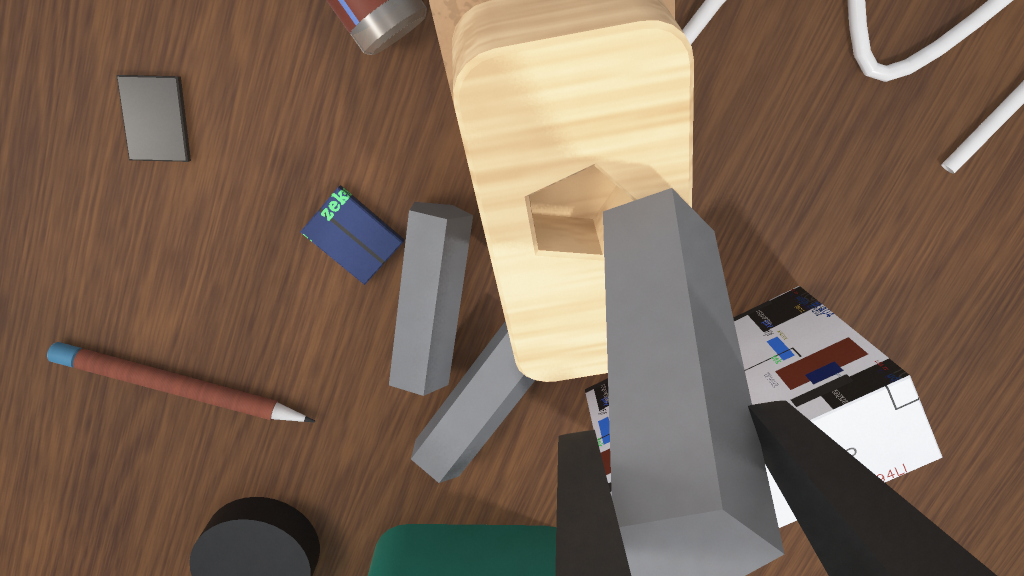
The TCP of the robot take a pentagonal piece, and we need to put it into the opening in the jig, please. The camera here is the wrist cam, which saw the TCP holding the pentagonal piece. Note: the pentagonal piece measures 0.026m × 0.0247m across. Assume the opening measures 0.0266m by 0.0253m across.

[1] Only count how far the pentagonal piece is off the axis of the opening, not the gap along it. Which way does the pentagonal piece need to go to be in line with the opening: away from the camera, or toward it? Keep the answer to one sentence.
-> It needs to go toward the camera.
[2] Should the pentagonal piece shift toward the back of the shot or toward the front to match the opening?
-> Toward the front
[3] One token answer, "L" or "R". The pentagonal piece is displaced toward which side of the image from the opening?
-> R
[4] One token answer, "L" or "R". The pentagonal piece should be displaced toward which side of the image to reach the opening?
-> L
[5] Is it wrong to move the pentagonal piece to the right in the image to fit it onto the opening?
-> Yes
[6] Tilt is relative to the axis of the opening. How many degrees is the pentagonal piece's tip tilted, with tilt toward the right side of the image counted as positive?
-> 9°
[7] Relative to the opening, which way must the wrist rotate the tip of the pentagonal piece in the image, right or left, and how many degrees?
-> Left, 9 degrees
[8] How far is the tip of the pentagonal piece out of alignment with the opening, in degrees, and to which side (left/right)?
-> 9 degrees, right
